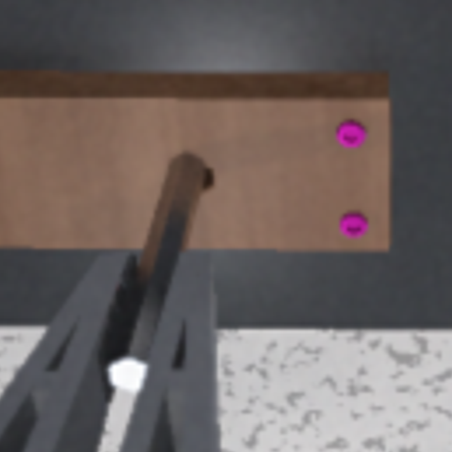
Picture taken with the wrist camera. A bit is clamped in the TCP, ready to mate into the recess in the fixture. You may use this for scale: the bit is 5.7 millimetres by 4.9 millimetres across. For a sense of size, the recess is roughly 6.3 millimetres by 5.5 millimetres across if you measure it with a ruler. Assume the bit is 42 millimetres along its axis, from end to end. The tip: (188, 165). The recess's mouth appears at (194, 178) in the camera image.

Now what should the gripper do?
Move the bit 1.4 mm right and 3.0 mm to the far side. Then slide it straight in.
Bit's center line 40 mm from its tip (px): (134, 362)
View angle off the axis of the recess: 37 degrees
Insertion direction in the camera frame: [0.01, -0.50, 0.87]
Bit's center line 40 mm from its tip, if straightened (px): (125, 363)
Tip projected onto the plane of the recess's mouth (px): (190, 160)
